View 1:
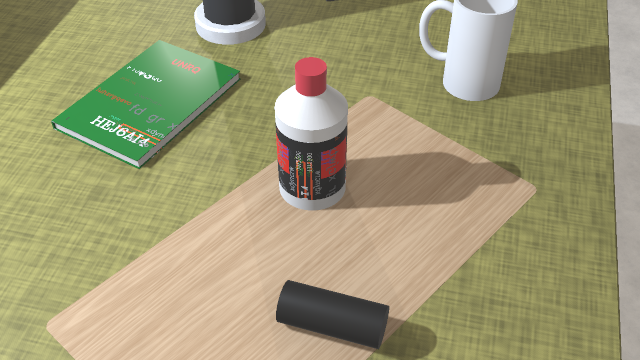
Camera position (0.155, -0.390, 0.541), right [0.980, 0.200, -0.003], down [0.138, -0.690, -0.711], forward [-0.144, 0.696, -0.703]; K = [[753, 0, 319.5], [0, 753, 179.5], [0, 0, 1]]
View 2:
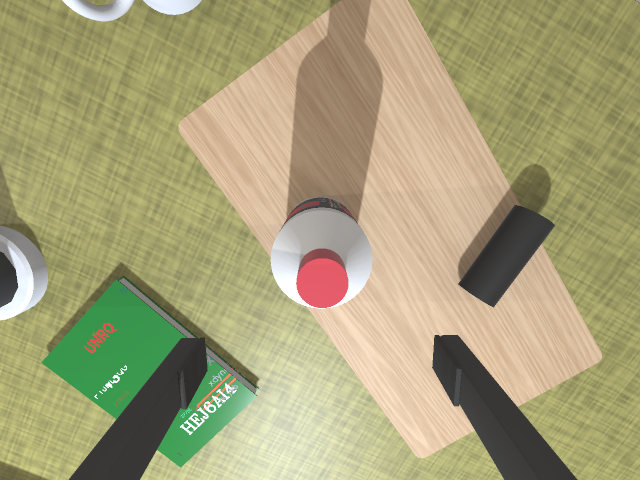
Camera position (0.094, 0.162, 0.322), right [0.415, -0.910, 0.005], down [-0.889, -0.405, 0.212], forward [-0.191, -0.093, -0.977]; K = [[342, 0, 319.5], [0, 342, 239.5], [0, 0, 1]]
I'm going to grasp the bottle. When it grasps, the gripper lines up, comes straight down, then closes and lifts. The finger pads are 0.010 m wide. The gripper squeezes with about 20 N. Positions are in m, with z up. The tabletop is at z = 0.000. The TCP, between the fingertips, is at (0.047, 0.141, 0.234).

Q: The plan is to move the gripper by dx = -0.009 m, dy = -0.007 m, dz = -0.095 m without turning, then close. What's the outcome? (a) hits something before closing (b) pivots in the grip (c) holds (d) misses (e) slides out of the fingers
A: c

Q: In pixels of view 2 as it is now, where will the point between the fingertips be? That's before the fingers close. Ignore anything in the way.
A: (323, 280)

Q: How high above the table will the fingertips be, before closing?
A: 0.139 m

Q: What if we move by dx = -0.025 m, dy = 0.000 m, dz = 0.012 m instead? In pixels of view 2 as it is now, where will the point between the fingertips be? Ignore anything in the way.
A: (281, 453)

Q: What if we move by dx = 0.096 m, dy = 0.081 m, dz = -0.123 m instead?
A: (258, 38)
